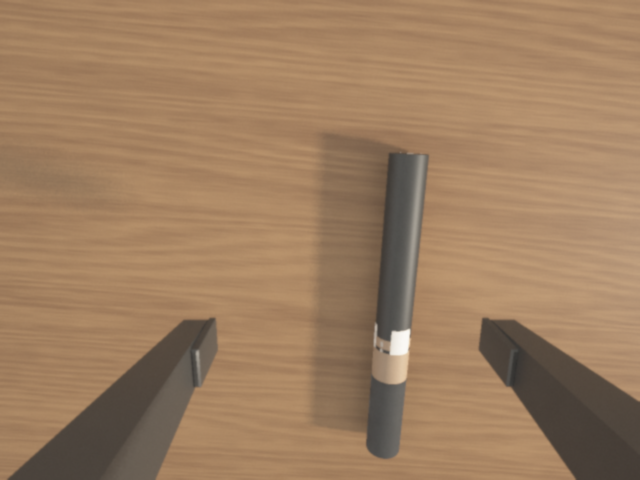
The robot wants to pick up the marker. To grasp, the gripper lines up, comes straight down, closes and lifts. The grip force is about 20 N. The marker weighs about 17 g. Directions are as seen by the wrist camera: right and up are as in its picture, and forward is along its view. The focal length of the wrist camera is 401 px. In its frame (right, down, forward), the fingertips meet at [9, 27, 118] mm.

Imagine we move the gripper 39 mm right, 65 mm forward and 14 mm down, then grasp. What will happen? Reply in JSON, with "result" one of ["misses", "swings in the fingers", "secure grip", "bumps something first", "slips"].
{"result": "secure grip"}

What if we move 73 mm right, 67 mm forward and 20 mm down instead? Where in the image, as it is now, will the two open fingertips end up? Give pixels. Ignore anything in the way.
[413, 343] and [580, 343]

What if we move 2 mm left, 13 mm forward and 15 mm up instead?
[222, 278] and [458, 278]

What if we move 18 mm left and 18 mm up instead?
[157, 273] and [419, 273]

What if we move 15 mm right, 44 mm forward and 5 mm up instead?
[281, 295] and [472, 295]
